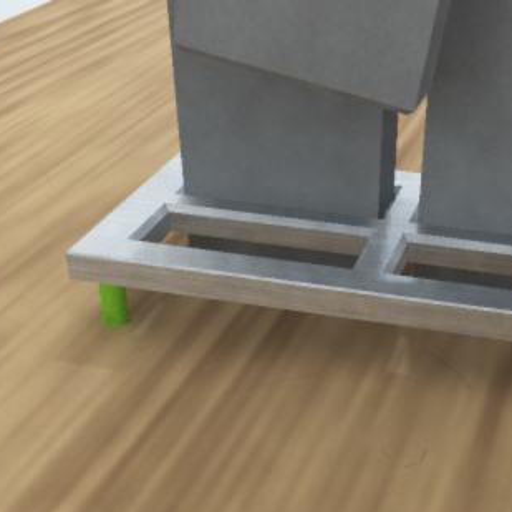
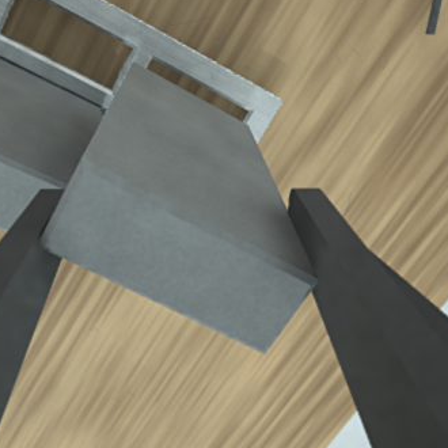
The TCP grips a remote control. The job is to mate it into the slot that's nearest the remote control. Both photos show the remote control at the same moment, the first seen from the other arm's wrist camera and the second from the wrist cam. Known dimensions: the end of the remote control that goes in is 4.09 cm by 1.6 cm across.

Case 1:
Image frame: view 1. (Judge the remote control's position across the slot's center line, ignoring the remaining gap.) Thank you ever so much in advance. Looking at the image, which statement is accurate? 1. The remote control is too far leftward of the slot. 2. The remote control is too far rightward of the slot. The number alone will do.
2

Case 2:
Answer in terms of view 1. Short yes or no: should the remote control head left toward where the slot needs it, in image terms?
Yes

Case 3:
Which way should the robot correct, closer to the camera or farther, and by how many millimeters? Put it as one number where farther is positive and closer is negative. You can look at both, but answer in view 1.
+2.4 mm

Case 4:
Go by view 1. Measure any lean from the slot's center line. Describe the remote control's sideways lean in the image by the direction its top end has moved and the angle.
Right, 9°

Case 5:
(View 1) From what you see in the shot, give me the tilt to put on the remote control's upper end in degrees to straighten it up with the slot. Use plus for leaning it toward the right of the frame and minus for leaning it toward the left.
-9°

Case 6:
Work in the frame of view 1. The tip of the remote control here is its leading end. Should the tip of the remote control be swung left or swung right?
It should be swung right.
